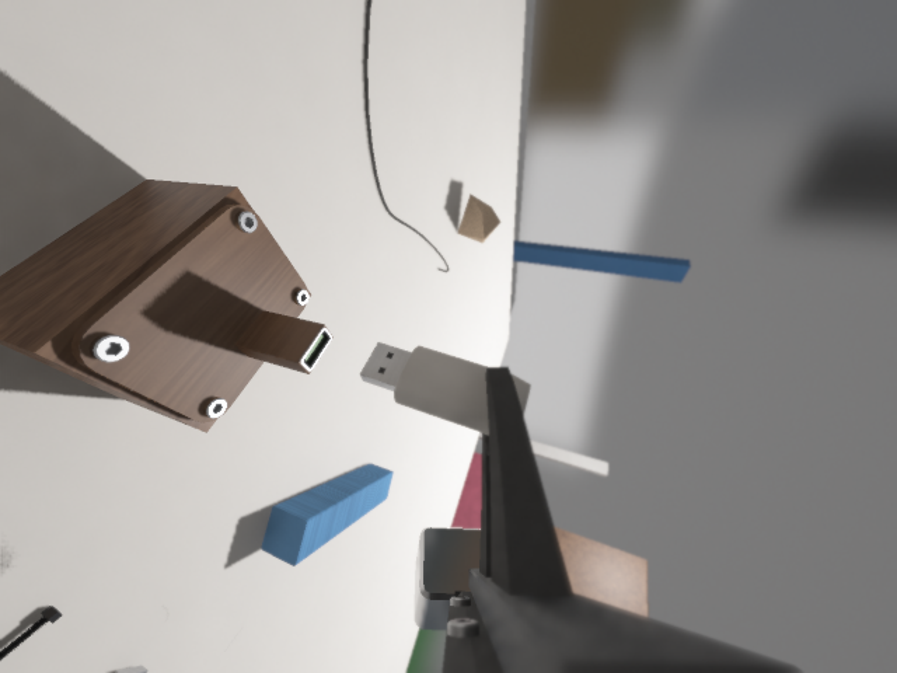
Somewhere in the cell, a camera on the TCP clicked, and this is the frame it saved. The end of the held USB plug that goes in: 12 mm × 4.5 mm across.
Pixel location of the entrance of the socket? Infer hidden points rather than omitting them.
(317,349)

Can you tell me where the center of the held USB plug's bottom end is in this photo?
(370,361)

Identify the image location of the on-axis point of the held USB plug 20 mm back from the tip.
(431,381)

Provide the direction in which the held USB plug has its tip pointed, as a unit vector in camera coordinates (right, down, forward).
[-0.94, -0.27, 0.20]

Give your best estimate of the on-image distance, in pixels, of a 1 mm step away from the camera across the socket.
2.1

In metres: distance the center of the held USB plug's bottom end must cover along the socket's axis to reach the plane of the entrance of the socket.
0.019 m

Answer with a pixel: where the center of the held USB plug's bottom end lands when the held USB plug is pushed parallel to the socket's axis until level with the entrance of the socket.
(319,347)

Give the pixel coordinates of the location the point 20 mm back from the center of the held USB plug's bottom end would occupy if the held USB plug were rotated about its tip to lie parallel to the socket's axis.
(431,376)

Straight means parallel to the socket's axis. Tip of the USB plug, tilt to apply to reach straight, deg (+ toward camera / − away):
-6°

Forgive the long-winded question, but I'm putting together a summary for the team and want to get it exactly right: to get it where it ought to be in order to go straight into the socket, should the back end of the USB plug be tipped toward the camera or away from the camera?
Toward

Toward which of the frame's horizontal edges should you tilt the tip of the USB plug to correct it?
Toward the bottom edge

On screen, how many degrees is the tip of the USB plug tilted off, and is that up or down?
3°, up

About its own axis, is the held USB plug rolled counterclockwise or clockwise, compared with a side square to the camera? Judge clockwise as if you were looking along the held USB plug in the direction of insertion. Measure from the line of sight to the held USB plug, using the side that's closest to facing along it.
clockwise

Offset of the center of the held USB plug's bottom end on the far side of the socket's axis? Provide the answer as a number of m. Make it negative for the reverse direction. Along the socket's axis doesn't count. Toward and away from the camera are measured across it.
0.001

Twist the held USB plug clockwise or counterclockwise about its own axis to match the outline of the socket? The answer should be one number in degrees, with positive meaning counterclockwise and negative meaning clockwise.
0

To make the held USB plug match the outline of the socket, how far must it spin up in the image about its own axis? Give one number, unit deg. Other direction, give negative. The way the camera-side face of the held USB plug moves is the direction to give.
0
